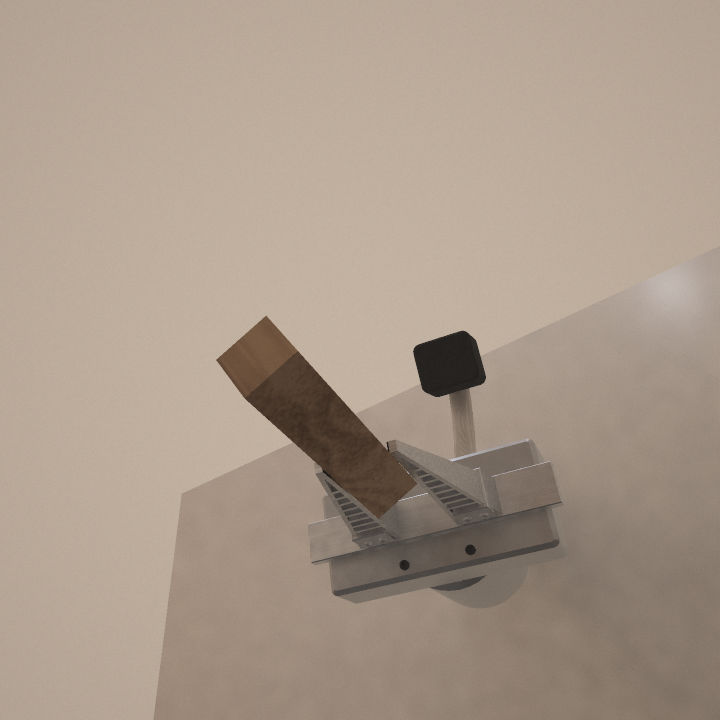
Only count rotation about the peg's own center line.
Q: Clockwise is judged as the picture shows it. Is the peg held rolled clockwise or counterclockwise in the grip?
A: Counterclockwise
